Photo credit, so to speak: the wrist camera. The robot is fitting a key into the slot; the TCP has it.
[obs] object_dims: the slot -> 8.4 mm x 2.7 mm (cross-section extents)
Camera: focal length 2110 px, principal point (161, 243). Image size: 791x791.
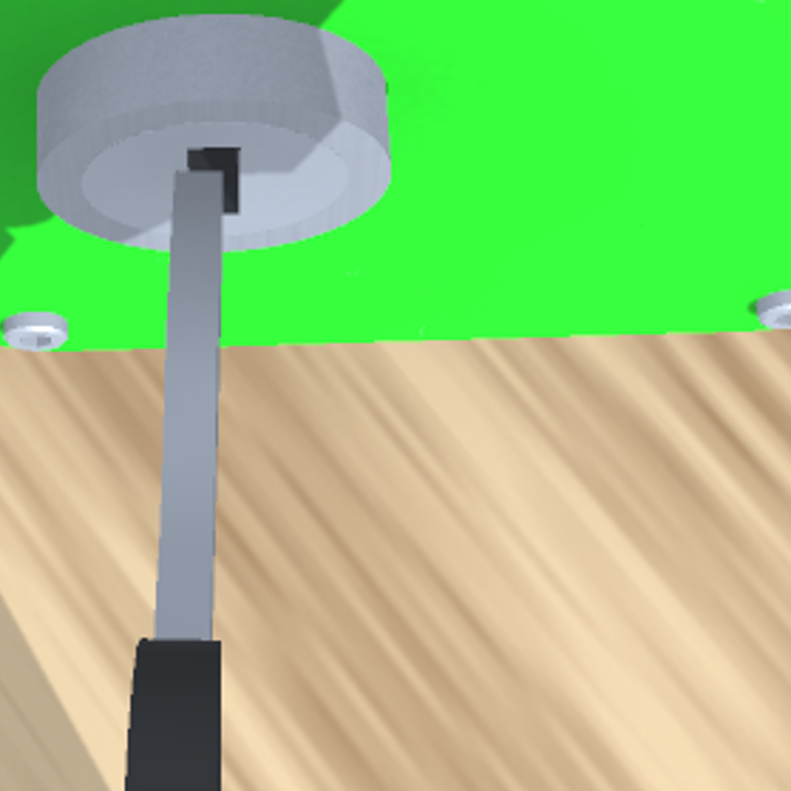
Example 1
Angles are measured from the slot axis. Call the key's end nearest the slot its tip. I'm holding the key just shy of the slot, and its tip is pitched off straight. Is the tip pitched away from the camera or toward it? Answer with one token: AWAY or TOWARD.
AWAY
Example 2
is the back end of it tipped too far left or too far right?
left
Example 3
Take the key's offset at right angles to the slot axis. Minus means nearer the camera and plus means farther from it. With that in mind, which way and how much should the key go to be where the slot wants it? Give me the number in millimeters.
+3.7 mm
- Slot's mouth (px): (214, 182)
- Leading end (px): (199, 184)
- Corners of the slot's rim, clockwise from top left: (187, 147), (240, 146), (239, 214), (189, 215)
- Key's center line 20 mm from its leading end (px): (187, 548)
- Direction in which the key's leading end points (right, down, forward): [0.04, -0.86, 0.52]
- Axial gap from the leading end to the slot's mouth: 0.0018 m
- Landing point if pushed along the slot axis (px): (198, 151)
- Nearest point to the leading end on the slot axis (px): (215, 213)
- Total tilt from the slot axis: 8°
